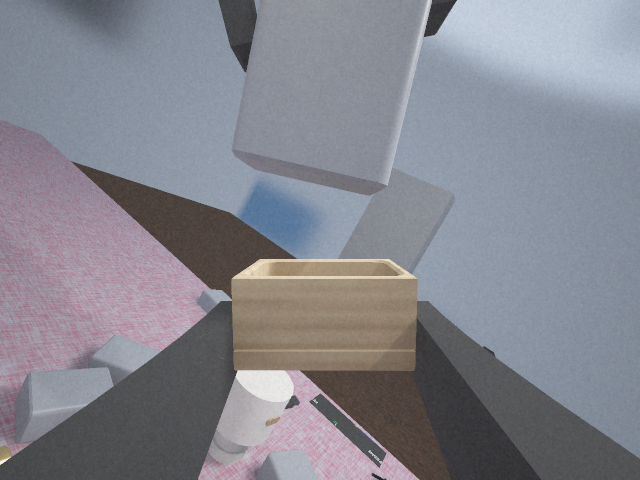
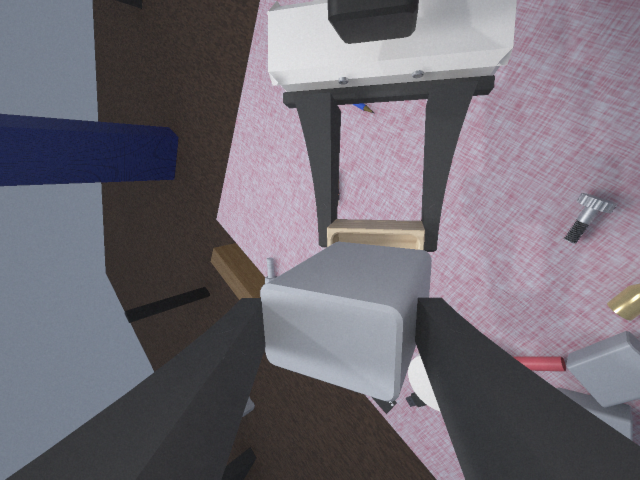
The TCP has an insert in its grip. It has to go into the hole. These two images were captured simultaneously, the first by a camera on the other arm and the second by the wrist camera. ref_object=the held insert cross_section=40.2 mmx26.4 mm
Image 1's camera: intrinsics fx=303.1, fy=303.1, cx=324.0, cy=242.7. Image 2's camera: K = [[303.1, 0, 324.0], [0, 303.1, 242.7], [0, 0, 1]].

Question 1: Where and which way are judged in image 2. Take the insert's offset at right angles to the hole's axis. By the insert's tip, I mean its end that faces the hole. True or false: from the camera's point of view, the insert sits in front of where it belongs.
True
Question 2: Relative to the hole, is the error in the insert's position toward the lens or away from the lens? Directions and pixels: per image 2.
Toward the lens
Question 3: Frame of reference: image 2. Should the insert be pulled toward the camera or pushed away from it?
pushed
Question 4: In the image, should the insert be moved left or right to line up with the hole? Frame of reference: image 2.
Left
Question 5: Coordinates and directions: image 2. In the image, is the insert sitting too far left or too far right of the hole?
Right
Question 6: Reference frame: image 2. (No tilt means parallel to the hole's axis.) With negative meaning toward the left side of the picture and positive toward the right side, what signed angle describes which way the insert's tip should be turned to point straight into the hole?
-12°
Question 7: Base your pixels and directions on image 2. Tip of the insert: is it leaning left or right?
Right.
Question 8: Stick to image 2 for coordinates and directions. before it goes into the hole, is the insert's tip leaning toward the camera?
yes
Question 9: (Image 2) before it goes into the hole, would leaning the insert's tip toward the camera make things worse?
yes
